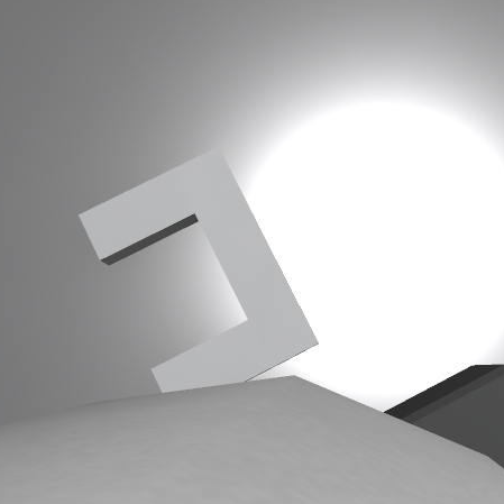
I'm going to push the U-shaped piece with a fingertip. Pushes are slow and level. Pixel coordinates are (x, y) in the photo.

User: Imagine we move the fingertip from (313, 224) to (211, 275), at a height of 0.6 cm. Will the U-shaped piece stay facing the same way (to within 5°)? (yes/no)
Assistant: yes
